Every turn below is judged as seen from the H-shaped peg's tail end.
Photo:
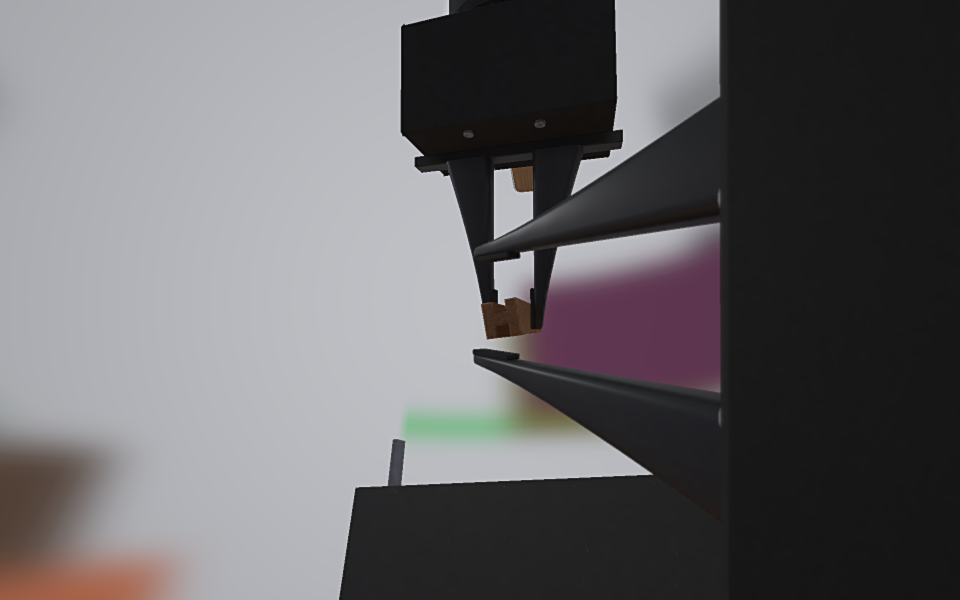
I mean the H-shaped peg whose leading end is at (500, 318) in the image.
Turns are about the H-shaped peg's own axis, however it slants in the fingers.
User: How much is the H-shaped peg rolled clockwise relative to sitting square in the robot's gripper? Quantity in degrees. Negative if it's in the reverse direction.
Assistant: 10
